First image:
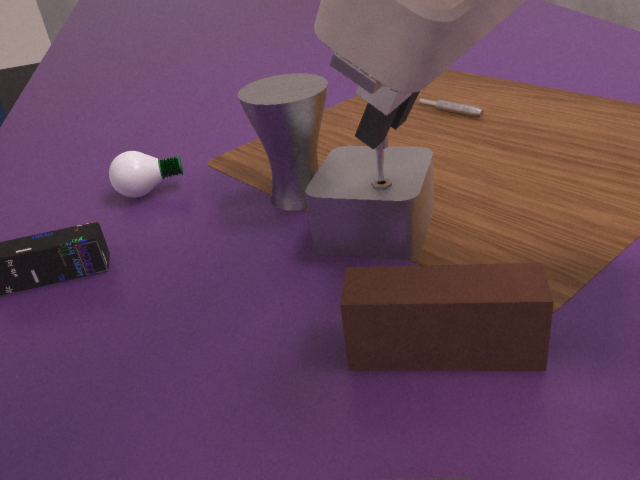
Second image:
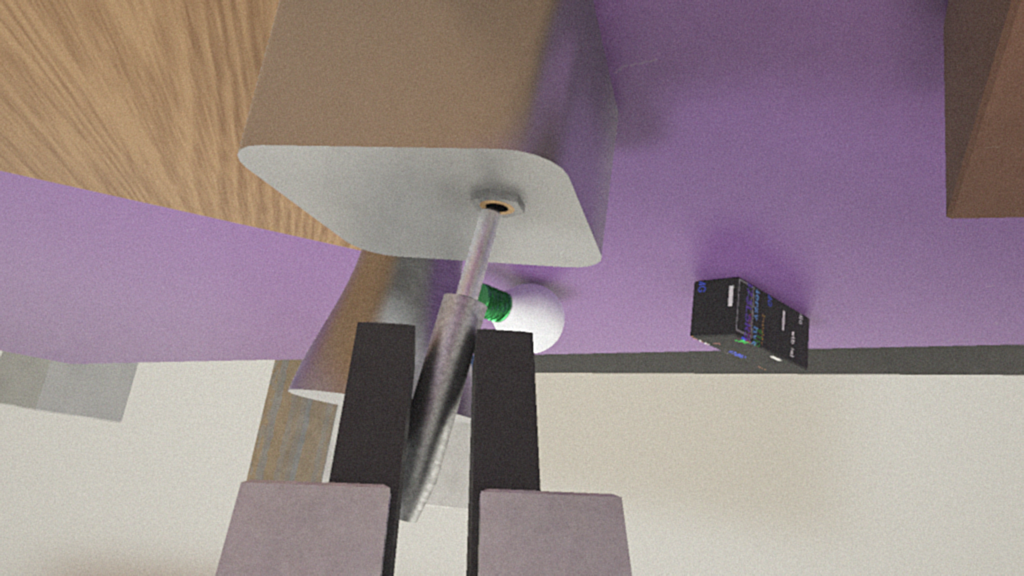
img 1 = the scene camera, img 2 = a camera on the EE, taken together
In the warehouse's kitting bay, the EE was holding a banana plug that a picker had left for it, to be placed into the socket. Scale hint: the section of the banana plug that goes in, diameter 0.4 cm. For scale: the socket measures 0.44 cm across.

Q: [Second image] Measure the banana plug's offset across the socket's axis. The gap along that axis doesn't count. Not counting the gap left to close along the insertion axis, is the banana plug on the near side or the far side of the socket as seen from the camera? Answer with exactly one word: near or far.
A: far
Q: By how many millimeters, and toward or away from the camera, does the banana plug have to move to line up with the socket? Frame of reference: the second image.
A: 1 mm toward the camera.
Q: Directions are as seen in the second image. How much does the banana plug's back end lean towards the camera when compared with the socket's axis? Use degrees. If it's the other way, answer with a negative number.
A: -1
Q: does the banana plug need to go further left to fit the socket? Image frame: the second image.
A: no
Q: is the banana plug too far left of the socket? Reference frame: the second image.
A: yes
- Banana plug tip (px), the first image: (380, 180)
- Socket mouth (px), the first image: (381, 182)
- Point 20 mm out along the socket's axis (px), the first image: (379, 146)
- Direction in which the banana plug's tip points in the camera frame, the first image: [0.06, 0.89, 0.44]
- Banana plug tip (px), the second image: (492, 210)
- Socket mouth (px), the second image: (497, 207)
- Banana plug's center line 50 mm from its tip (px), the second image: (412, 479)
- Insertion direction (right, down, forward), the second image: [0.15, -0.95, 0.26]
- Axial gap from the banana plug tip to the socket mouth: 0 mm
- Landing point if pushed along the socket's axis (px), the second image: (492, 209)
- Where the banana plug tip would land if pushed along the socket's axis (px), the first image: (380, 181)
